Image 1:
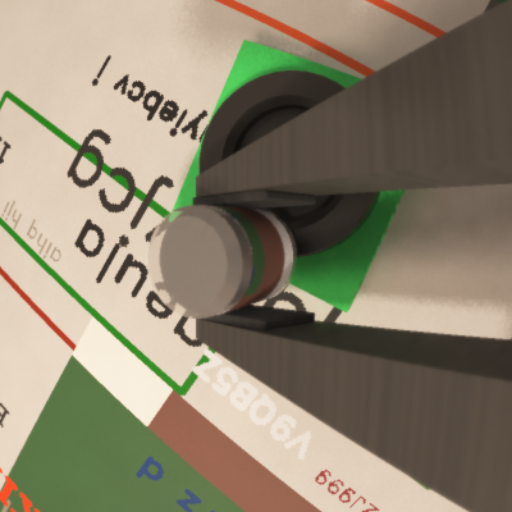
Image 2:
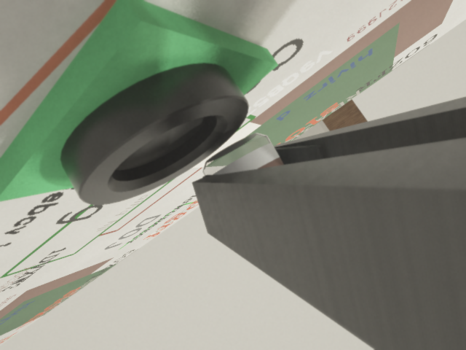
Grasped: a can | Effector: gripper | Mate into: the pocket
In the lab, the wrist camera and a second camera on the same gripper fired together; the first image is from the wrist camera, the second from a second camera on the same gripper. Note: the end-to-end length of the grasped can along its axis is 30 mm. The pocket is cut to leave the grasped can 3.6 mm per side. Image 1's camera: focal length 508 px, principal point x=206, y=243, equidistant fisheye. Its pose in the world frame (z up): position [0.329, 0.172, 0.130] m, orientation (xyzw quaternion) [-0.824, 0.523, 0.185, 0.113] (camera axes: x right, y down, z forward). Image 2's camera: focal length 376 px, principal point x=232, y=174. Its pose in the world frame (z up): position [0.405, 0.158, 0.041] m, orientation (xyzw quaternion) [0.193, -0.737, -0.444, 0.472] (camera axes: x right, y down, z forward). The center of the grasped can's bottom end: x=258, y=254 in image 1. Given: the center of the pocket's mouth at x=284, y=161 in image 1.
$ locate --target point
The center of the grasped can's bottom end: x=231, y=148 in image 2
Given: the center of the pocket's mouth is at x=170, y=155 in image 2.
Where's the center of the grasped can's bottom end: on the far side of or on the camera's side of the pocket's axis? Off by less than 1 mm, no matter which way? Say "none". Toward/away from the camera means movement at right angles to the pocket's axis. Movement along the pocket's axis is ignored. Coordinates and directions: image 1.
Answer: Far side
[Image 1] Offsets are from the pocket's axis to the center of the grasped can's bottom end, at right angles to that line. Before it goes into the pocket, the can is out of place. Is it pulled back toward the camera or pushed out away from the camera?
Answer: Pushed out
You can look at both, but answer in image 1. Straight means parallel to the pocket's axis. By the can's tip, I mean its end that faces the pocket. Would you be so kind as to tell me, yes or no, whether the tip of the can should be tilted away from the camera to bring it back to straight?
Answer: Yes
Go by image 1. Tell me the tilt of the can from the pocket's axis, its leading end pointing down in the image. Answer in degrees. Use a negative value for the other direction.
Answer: -3
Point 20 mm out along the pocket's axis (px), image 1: x=256, y=147
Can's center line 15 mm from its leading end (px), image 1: x=226, y=258
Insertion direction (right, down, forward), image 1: [0.42, -0.01, 0.91]
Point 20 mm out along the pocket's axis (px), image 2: x=213, y=226
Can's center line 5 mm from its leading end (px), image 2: x=239, y=163
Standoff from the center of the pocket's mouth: 2.3 mm
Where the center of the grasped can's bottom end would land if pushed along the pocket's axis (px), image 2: x=227, y=141
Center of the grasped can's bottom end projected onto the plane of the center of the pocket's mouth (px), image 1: x=261, y=254
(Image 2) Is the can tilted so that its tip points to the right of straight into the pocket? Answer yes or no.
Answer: yes
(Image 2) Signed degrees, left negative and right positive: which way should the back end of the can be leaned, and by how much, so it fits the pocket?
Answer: +3°
